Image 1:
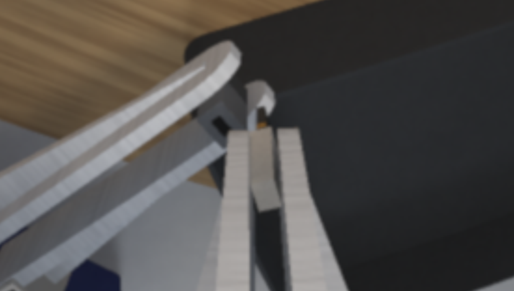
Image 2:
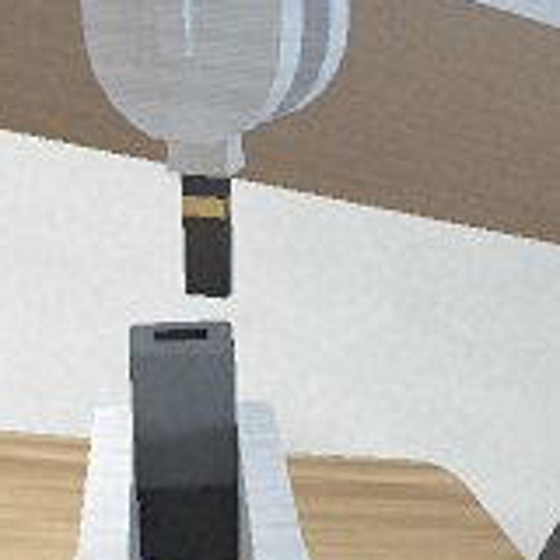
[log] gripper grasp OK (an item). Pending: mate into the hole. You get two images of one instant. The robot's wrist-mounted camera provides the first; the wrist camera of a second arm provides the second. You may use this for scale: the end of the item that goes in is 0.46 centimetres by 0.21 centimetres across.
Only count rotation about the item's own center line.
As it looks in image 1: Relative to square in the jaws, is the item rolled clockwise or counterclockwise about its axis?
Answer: Counterclockwise
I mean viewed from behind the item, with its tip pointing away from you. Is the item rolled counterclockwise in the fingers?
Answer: Yes
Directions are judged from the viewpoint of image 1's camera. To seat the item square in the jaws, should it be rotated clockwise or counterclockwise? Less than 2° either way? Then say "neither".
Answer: Clockwise
